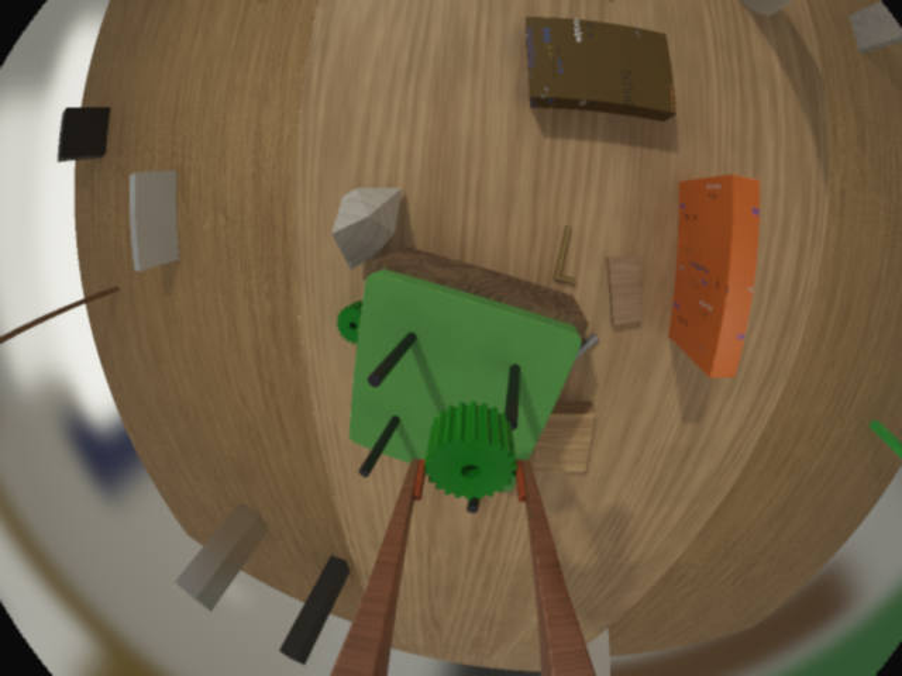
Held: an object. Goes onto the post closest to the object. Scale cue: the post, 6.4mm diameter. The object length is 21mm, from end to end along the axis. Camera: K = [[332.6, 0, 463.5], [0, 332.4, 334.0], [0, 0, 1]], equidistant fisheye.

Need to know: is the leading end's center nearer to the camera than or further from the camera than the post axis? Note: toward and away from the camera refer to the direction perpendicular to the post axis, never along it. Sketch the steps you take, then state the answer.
Leading end at (471,433), post at (510,424)
Gap along the axis ≈ 8.1 mm
Pushed straight on, it lands at (474,422)
Its miss has a component of 3.3 px further from the camera
Scale that way ≈ 1.88 px/mm
Offset = 3.3 / 1.88 = 1.8 mm
Final answer: further
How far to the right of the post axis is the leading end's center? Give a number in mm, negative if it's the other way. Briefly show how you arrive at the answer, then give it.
Leading end at (471,433), post at (510,424)
Gap along the axis ≈ 8.1 mm
Pushed straight on, it lands at (474,422)
Its miss has a component of 35.8 px to the left
Scale that way ≈ 2.36 px/mm
Offset = 35.8 / 2.36 = 15.2 mm
Final answer: -15.2
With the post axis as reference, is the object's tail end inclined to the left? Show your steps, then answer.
Leading end at (471,433)
20 mm back along its center line: (470,469)
If it were straight, that would be at (462,466)
The difference has a component of 8.0 px to the right
At about 2.79 px/mm, that's 8.0 / 2.79 = 2.9 mm
Its tail end leans asin(2.9 / 20) = 8° that way, so its leading end points to the left
Final answer: no
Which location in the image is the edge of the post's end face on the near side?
(511,418)
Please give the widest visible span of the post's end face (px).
15 px
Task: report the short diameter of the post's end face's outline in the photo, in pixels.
12 px
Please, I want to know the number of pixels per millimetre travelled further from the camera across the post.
1.9
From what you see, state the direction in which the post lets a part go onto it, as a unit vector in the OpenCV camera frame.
[0.17, -0.35, 0.92]
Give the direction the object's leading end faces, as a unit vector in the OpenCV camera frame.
[0.03, -0.39, 0.92]
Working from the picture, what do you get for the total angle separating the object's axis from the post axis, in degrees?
8 degrees
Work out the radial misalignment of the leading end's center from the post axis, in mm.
15.3 mm
